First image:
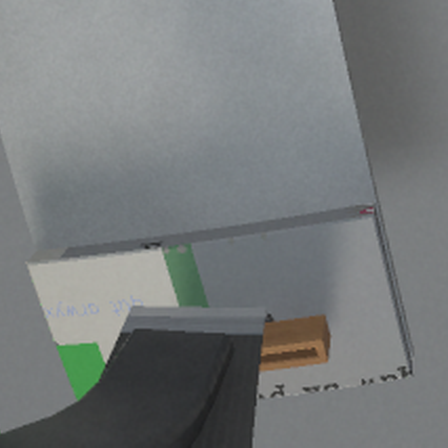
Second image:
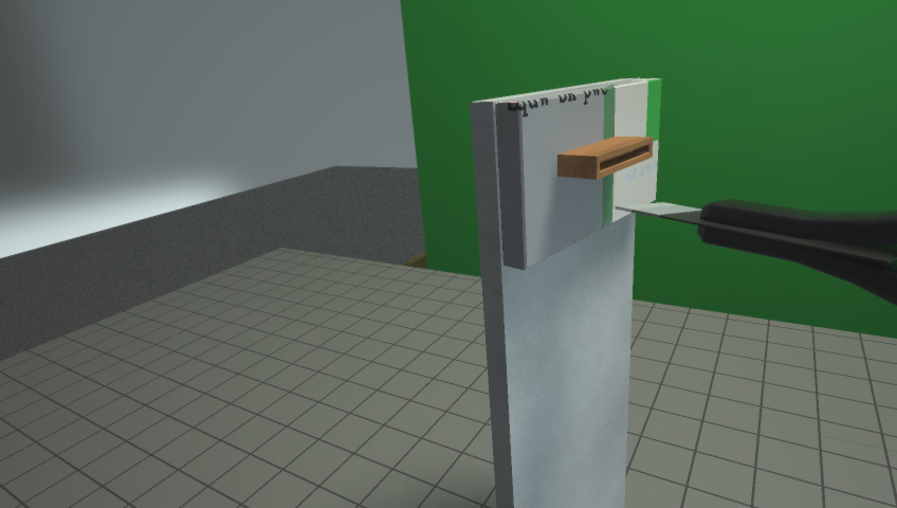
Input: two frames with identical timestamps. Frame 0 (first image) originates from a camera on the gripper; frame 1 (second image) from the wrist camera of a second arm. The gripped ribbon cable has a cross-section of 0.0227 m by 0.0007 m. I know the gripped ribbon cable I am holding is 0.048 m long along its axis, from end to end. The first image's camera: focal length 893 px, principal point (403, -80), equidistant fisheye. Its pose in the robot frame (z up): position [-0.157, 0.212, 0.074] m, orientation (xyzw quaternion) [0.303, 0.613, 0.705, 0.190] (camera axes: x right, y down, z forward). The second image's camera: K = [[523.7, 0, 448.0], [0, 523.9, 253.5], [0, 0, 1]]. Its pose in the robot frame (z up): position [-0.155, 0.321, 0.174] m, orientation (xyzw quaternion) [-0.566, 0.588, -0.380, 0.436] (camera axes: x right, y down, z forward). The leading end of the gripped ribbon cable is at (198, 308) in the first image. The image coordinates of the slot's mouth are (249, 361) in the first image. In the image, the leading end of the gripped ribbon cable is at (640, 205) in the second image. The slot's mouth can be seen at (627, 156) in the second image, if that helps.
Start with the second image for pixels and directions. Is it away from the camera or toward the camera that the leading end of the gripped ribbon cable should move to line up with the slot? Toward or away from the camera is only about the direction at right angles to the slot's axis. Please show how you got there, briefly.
The second image: leading end at (640, 205), slot at (627, 156)
The first image: leading end at (198, 308), slot at (249, 361)
Let g be the gap along the axis, d the offset away from the second image's camera, and s the offset downward in the second image
s ≈ 10.6 mm
In the second image it looks 4.3 mm out along the axis: 0.91 g + 0.42 d - 0.02 s = 4.3
In the first image it looks -10.4 mm across the axis (right is positive): -0.97 d - 0.22 s = -10.4
Solving: g = 1.1 mm, d = 8.3 mm
So: toward
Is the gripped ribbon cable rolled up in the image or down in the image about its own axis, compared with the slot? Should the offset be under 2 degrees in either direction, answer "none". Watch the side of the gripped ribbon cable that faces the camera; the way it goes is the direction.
up
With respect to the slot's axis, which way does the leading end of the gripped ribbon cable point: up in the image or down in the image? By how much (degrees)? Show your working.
Leading end at (640, 205)
30 mm back along its center line: (784, 233)
If it were straight, that would be at (789, 222)
The difference has a component of 10.7 px down in the image
At about 5.2 px/mm, that's 10.7 / 5.2 = 2.1 mm
Its rear end leans asin(2.1 / 30) = 4° that way, so its leading end points up in the image
So: up, 4 degrees
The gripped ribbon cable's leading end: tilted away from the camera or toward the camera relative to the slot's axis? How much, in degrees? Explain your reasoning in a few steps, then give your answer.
If it were straight, the gripped ribbon cable would be seen about 67° from end-on
It's seen about 63° from end-on
Its rear end leans 67 - 63 = 4° toward the camera, so its leading end points away from the camera
So: away, 4 degrees
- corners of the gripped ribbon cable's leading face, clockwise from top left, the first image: (133, 305), (263, 307), (264, 310), (134, 309)
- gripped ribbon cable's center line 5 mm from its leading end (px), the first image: (194, 321)
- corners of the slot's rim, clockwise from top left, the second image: (600, 162), (650, 144), (649, 152), (600, 171)
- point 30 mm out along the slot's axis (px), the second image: (783, 164)
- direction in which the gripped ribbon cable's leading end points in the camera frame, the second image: [-0.67, -0.24, 0.71]
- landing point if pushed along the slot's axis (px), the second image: (636, 204)
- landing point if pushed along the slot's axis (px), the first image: (199, 305)
